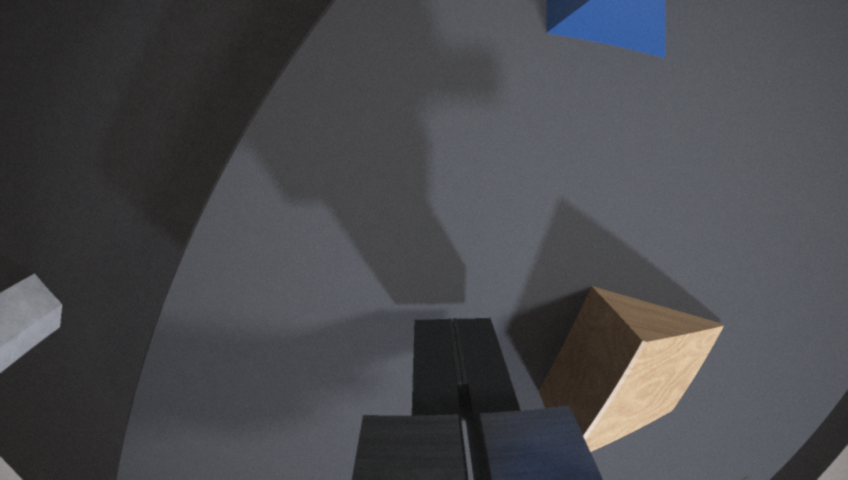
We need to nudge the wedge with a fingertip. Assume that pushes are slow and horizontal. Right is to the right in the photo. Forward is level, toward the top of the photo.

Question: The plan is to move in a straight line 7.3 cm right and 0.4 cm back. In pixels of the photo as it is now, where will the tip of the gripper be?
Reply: [631, 333]

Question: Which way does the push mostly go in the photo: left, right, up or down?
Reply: right

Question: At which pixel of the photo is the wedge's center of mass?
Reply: [633, 371]

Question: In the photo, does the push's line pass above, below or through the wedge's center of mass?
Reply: Above it

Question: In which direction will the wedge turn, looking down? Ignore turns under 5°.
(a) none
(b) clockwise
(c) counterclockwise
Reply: b
